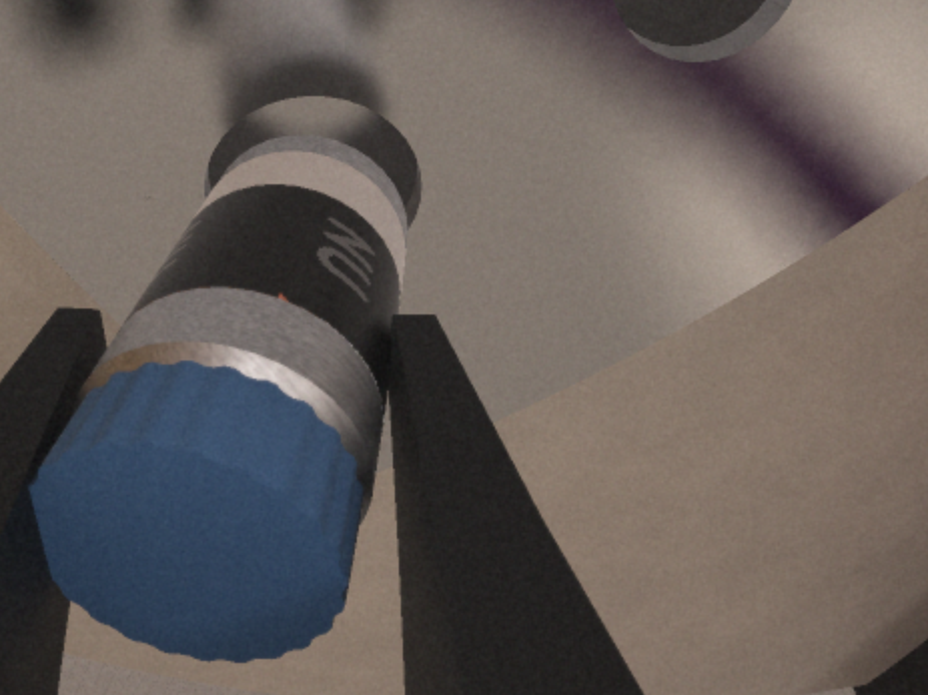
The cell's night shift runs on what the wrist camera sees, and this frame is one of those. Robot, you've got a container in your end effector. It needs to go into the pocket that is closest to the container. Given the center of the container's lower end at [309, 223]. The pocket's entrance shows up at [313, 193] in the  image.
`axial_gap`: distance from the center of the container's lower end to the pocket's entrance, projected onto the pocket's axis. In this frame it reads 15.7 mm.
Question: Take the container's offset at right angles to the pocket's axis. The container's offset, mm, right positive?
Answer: -0.7 mm
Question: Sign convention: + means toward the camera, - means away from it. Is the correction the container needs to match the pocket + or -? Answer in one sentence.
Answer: The correction is -.
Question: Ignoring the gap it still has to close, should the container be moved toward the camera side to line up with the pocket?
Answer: No
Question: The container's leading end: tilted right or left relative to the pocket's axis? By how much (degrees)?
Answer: 9° right
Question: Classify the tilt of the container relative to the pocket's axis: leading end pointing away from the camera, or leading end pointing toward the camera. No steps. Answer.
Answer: away
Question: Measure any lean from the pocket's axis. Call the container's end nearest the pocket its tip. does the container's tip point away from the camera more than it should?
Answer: yes
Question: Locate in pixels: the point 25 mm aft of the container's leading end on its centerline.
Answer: [280, 302]
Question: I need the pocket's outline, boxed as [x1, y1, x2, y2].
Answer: [204, 96, 420, 277]
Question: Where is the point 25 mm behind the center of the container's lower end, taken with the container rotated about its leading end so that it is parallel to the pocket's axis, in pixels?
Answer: [309, 327]
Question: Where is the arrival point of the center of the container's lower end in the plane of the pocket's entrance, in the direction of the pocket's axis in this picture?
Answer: [308, 172]
